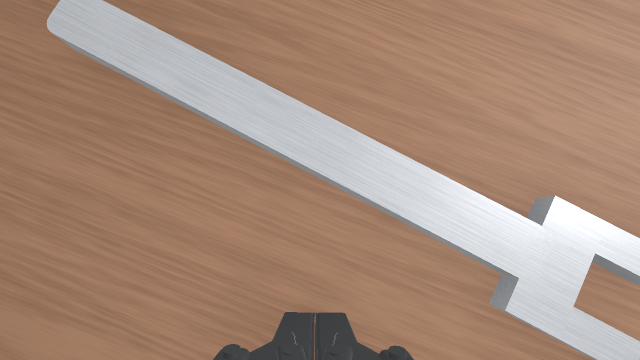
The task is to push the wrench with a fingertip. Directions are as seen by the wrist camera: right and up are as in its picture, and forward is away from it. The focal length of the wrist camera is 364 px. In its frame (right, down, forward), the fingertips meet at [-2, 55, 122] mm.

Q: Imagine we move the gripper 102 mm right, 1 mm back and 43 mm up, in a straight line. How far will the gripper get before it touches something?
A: About 49 mm

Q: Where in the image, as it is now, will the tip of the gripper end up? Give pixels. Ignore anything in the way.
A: [622, 214]

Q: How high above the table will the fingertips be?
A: 12 mm
